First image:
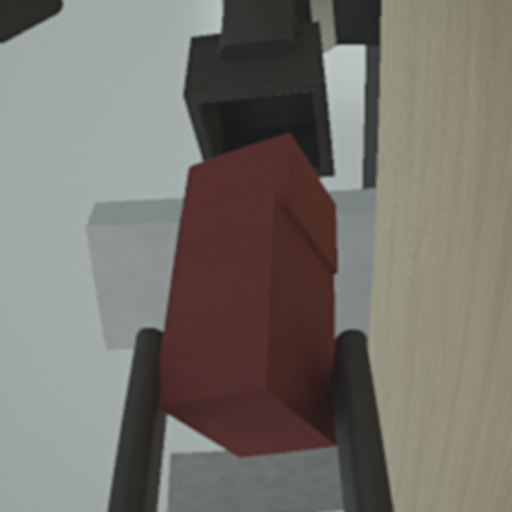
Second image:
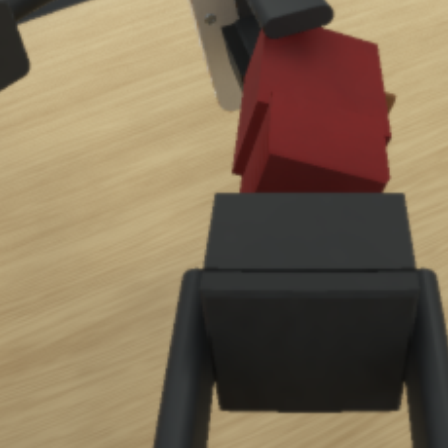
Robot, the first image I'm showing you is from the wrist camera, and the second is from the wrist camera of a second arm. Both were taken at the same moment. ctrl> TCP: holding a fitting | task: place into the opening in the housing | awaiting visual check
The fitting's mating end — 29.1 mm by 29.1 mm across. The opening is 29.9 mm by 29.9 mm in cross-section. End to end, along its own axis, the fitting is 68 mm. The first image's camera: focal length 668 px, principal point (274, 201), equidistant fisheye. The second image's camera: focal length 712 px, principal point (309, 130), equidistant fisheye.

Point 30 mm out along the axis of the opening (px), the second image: (309, 174)
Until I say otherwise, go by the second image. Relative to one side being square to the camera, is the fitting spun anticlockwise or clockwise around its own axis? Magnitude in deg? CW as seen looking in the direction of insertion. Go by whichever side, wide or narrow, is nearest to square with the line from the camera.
18.5° anticlockwise
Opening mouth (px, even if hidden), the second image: (309, 259)
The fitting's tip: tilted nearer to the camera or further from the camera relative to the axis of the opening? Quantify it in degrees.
2.7° further
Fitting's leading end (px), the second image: (309, 211)
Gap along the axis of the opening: 16.0 mm
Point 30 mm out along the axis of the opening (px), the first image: (264, 224)
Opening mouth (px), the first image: (263, 139)
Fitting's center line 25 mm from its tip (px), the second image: (310, 145)
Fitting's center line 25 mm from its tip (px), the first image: (259, 260)
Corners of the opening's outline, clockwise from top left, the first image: (200, 106), (312, 93), (321, 169), (221, 179)
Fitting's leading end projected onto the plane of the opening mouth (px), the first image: (264, 139)
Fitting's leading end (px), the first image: (264, 182)
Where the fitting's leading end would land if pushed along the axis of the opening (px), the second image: (309, 259)
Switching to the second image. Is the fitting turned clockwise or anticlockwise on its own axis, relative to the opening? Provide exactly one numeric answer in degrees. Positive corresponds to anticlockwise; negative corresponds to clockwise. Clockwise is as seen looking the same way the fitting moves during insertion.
18.6
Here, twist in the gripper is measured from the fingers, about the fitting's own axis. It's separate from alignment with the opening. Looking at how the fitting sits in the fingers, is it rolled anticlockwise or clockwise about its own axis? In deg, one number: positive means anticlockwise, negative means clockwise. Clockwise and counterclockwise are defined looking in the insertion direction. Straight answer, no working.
27.9
